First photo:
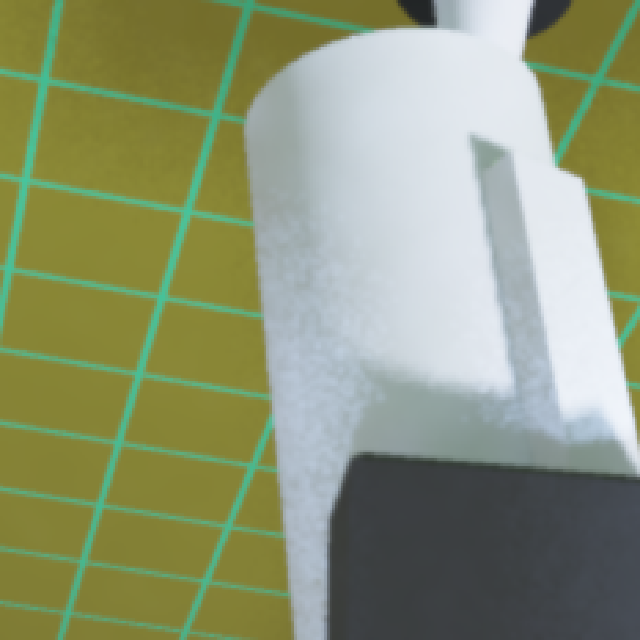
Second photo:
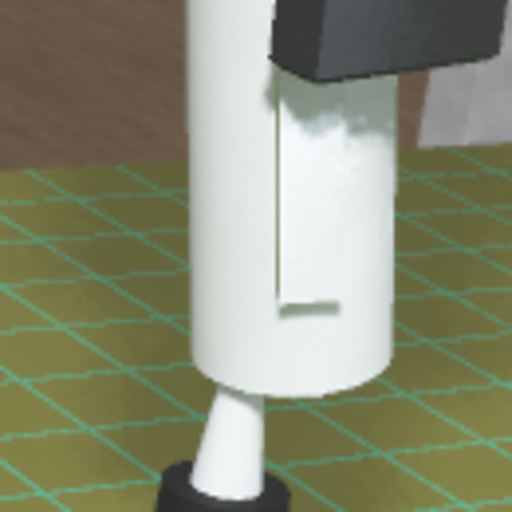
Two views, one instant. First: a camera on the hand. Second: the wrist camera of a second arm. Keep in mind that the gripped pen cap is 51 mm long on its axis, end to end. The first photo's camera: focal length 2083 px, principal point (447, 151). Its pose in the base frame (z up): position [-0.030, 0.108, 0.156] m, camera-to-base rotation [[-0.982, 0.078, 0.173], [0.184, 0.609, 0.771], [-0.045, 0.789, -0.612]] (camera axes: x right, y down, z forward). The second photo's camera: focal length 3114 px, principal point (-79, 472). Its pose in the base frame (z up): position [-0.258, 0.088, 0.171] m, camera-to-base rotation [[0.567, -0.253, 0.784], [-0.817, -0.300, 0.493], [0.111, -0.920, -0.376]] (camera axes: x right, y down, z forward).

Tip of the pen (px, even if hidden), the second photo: (242, 381)
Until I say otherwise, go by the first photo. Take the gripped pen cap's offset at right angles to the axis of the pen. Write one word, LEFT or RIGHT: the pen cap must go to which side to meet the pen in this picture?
RIGHT
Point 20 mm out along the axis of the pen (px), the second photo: (275, 177)
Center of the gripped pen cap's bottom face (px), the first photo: (393, 118)
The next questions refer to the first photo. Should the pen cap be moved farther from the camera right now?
Yes
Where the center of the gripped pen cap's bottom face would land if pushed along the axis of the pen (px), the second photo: (287, 375)
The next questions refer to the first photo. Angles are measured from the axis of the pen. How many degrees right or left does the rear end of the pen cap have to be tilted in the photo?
10° left.
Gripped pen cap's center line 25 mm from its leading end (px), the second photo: (291, 105)
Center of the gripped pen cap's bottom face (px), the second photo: (291, 354)
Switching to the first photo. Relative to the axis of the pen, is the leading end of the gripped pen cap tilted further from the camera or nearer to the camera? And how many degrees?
Nearer, 2°
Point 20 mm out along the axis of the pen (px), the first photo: (465, 375)
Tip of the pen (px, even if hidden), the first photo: (477, 107)
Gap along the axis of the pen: 2.1 mm
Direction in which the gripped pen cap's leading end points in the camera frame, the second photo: [0.05, 0.89, 0.46]
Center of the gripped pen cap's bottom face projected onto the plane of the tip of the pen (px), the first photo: (395, 92)
